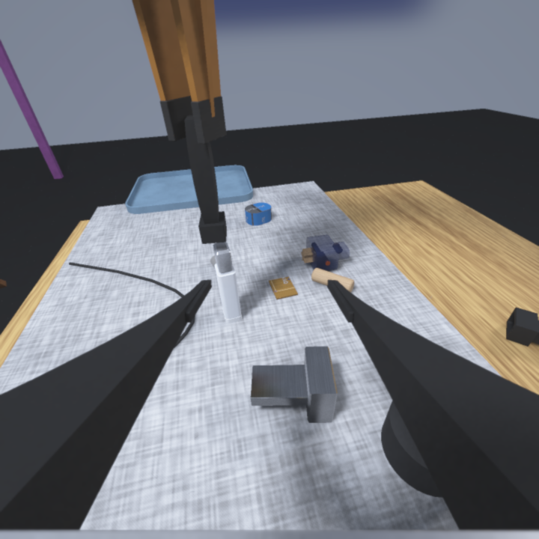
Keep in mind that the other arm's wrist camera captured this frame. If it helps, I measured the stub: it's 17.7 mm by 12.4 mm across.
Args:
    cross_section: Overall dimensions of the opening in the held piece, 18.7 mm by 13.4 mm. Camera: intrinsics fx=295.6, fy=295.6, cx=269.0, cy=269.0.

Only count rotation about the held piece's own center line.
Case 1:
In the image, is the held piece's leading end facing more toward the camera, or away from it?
away
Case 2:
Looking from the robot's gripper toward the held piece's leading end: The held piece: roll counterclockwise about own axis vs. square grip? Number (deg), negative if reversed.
+32
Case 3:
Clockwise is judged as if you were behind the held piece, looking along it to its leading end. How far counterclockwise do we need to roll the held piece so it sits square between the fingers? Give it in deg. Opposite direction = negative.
-32
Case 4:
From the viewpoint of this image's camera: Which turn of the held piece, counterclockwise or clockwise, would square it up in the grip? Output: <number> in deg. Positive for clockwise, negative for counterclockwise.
+32
